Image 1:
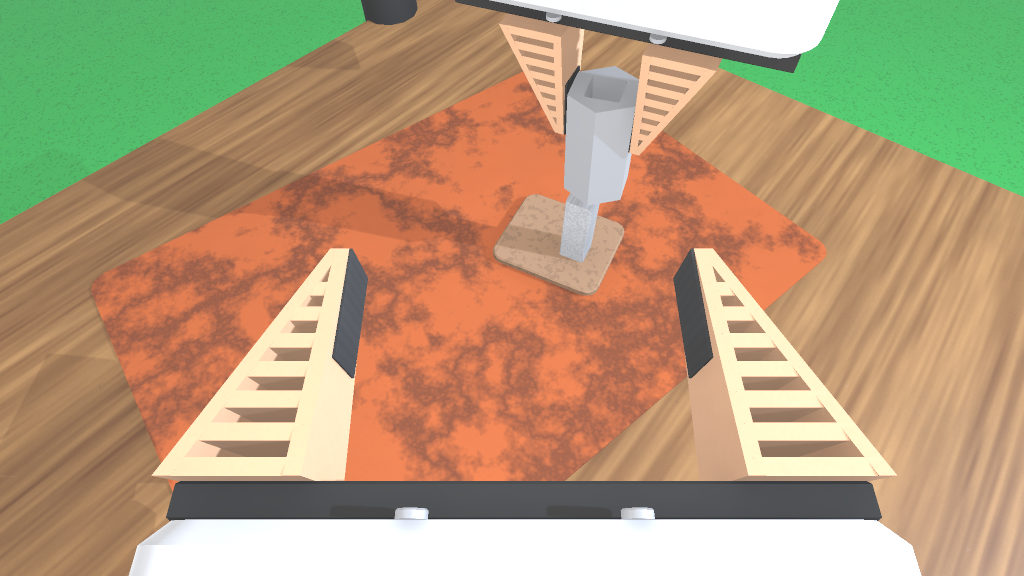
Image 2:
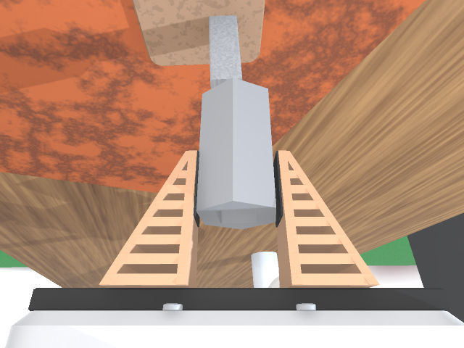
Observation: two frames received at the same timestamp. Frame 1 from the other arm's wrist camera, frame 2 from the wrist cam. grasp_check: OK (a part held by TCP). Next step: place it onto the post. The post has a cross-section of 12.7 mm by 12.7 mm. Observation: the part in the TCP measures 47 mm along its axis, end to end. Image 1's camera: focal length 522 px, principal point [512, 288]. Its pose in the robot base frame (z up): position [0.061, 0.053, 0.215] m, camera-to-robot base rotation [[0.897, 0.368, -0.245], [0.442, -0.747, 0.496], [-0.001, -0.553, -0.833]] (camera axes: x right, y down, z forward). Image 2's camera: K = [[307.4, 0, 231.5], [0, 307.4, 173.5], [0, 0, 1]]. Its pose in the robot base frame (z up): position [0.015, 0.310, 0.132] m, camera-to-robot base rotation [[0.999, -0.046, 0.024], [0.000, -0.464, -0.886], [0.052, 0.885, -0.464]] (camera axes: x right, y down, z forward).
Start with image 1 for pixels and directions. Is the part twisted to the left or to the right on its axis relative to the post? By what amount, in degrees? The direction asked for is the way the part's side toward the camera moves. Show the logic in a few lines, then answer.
Across its leading end, its midline runs from [568, 177] to [623, 188]
Matched to the post, that would run from [569, 174] to [622, 190]
So it's rolled about 7° to the right
So: 7° right
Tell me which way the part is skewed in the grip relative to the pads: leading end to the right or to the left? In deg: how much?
0°
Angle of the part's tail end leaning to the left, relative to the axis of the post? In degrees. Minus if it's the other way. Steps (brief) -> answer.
Leading end at [595, 182]
30 mm back along its center line: [601, 126]
If it were straight, that would be at [606, 126]
The difference has a component of 4.2 px to the left
At about 2.61 px/mm, that's 4.2 / 2.61 = 1.6 mm
Its tail end leans asin(1.6 / 30) = 3° that way, so its leading end points to the right
So: 3
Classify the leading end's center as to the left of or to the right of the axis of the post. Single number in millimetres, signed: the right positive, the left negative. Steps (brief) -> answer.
Leading end at [595, 182], post at [584, 196]
Gap along the axis ≈ 8.5 mm
Pushed straight on, it lands at [593, 196]
Its miss has a component of 9.1 px to the right
Scale that way ≈ 2.25 px/mm
Offset = 9.1 / 2.25 = 4.0 mm
So: 4.0
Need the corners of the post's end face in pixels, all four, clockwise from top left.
[576, 183], [602, 192], [592, 211], [565, 201]
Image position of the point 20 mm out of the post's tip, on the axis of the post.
[589, 163]
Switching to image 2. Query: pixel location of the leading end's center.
[236, 103]
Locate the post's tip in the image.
[226, 90]
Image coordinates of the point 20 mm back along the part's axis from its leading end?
[237, 146]
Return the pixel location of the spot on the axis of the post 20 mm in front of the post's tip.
[228, 130]
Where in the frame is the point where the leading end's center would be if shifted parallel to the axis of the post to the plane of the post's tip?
[235, 86]
